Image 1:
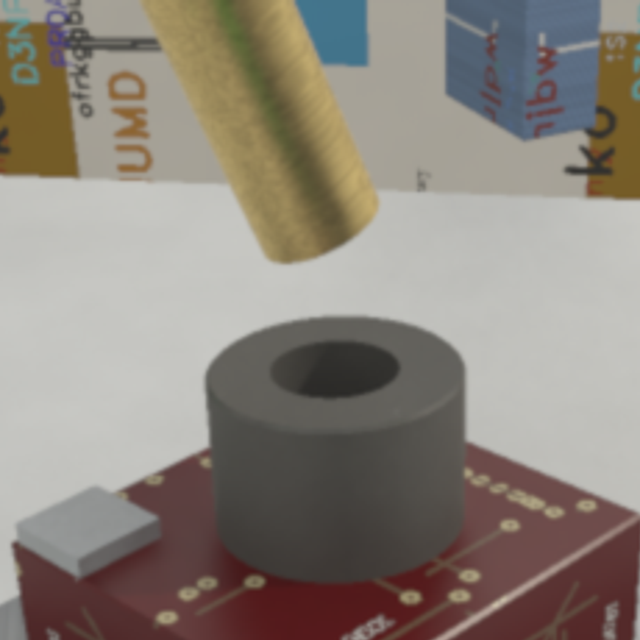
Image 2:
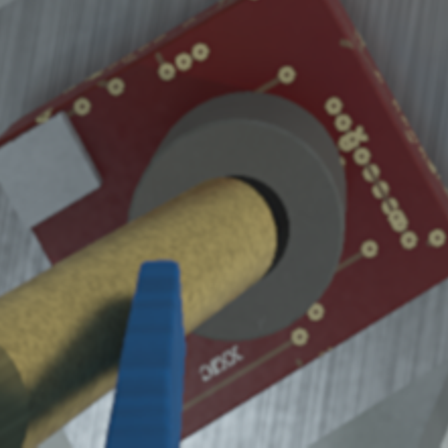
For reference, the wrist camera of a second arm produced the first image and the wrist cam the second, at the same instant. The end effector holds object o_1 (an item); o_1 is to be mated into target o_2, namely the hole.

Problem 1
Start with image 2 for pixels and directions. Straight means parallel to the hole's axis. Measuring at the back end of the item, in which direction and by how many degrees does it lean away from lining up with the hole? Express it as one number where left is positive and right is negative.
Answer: +20°
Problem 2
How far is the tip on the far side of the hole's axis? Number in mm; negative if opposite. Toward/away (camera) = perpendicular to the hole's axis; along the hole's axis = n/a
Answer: -3.3
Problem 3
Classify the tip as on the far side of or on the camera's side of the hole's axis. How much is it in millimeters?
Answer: 3.3 mm to the camera's side
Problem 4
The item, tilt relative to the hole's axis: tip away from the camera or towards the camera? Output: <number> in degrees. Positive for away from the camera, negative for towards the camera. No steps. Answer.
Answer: -8
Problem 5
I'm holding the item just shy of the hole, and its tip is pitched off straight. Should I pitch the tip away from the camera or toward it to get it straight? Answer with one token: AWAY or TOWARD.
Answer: AWAY
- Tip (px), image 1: [320, 224]
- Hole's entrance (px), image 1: [334, 368]
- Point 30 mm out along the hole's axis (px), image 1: [323, 59]
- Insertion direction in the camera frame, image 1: [0.05, 0.81, 0.58]
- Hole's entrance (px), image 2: [235, 230]
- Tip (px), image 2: [225, 234]
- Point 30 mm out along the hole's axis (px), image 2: [209, 318]
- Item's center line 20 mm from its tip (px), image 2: [131, 295]
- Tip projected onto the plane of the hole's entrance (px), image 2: [235, 200]
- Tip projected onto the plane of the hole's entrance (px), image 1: [325, 354]
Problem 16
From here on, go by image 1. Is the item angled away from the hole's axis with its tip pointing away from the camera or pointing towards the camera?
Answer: Away
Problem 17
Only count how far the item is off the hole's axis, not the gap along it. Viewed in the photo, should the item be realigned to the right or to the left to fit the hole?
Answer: Right
